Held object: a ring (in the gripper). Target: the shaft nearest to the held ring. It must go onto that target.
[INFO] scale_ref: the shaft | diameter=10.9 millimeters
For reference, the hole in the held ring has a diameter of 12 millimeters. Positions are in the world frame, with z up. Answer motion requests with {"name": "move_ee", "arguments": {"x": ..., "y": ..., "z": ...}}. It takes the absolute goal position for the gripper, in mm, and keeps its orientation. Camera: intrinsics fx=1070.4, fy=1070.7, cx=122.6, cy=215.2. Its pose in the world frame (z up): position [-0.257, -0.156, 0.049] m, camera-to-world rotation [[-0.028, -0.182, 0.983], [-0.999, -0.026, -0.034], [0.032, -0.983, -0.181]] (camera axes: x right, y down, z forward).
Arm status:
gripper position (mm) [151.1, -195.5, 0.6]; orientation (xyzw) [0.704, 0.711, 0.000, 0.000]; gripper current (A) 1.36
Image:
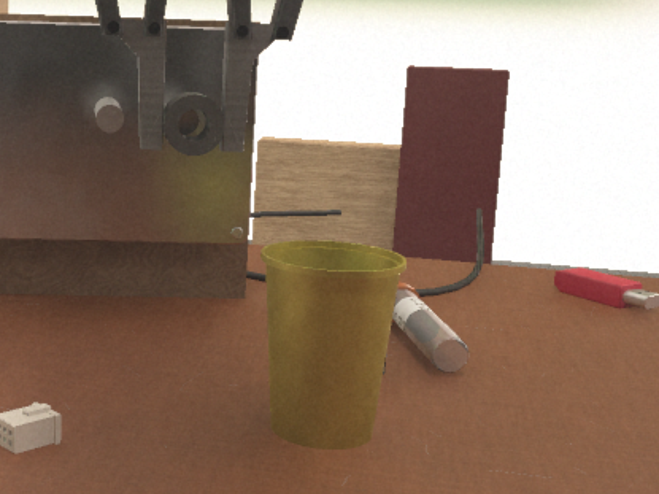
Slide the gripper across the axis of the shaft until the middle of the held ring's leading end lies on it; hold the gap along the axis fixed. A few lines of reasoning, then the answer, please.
Now at [151.1, -195.5, 0.6]
Move by [0.0, 1.9, 0.1]
x: 151.1 + 0.0 = 151.1
y: -195.5 + 1.9 = -193.6
z: 0.6 + 0.1 = 0.7
Final answer: {"name": "move_ee", "arguments": {"x": 151.1, "y": -193.6, "z": 0.7}}
